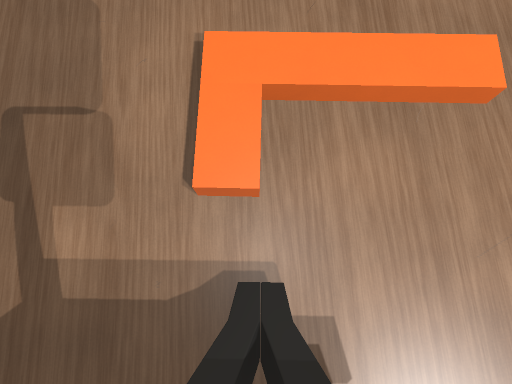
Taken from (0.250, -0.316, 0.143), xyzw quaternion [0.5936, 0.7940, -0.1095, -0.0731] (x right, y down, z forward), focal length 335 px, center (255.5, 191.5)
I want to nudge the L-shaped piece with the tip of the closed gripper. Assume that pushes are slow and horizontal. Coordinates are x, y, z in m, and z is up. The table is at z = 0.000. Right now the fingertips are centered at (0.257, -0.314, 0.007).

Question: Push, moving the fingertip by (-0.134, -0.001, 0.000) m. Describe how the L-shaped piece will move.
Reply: It slides along with almost no turn.

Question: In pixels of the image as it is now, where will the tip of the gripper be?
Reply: (336, 23)

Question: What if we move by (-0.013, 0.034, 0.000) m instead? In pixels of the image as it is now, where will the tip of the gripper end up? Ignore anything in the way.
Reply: (354, 293)
